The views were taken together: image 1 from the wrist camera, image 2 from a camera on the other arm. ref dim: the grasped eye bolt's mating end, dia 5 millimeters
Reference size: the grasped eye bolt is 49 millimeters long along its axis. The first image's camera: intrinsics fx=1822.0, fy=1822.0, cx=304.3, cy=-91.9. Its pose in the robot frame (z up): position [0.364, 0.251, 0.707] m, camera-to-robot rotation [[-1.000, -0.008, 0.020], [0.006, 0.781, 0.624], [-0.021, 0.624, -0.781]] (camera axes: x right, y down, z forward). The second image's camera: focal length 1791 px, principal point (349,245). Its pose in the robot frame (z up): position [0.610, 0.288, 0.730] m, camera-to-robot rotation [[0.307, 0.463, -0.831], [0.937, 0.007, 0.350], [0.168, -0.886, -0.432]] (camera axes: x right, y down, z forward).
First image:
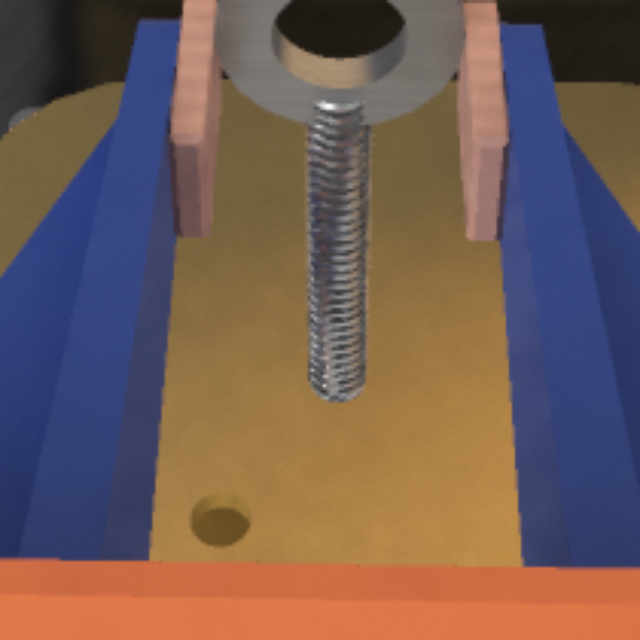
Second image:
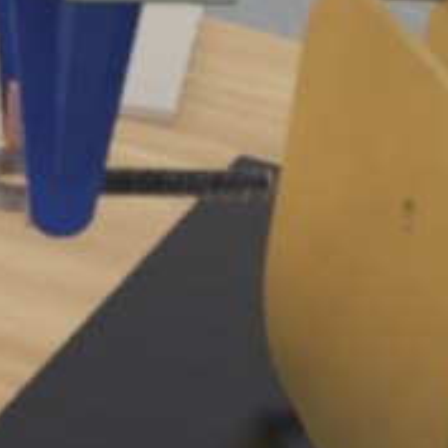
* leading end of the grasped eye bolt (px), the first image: (337,380)
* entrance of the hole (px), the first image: (220,519)
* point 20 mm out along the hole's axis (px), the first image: (212,382)
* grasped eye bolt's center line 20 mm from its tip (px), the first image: (338,218)
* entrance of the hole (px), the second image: (408,215)
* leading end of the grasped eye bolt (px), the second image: (267,185)
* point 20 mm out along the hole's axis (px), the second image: (288,214)
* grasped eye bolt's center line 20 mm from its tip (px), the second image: (145,182)
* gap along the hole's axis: 20 mm
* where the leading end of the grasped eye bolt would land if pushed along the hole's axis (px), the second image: (386,187)
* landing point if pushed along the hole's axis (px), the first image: (335,520)
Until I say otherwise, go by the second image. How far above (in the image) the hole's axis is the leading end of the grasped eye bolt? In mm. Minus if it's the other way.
5
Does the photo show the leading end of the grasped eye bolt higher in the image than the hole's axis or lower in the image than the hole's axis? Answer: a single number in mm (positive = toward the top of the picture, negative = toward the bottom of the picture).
5
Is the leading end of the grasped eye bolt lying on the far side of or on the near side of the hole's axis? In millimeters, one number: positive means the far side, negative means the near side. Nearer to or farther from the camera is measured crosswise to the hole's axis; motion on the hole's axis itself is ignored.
9
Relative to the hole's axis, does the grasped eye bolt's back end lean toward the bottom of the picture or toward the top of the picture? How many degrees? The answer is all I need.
0°
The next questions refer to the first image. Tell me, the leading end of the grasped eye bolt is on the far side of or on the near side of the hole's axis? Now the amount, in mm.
near side, 1 mm
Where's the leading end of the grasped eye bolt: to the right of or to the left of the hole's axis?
right
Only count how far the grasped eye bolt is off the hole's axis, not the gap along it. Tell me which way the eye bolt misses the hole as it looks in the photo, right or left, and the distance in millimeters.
Right, 10 millimeters
